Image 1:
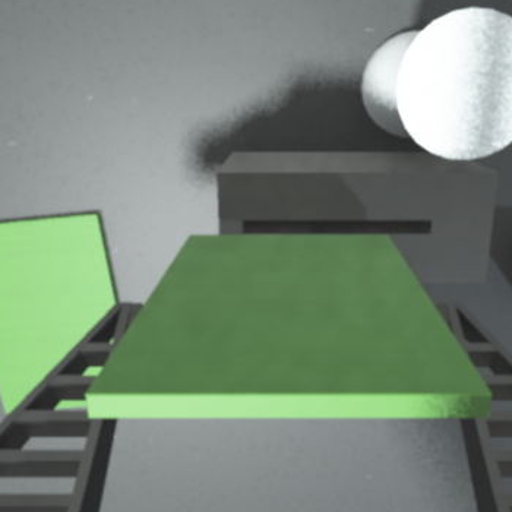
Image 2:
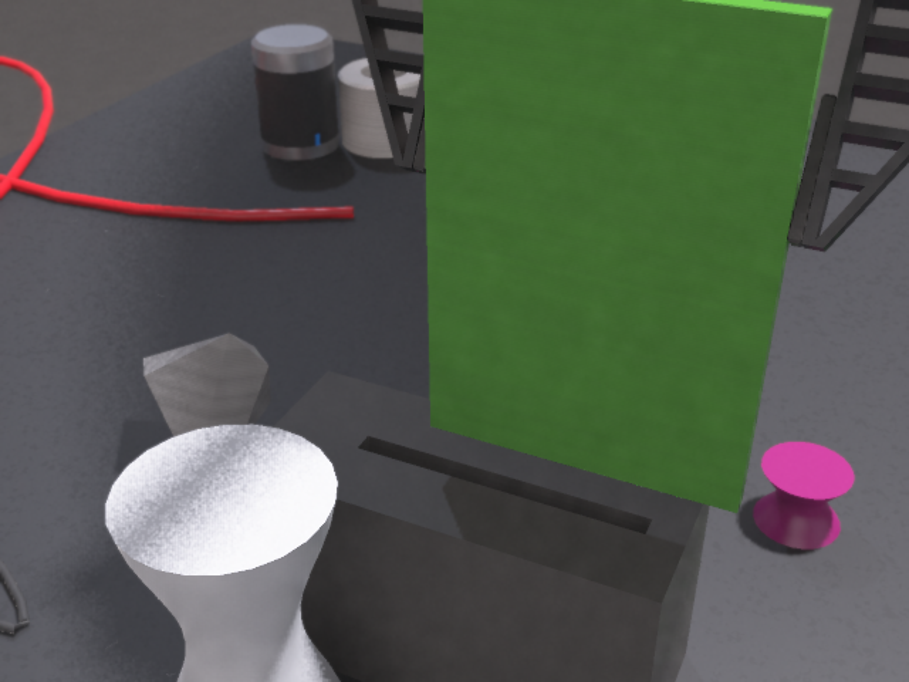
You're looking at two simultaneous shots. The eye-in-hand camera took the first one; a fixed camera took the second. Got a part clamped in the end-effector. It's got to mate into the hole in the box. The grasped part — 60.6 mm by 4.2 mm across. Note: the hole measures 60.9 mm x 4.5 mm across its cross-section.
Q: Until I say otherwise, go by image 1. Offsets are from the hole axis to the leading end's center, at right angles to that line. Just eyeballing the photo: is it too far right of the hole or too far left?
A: It's too far left.
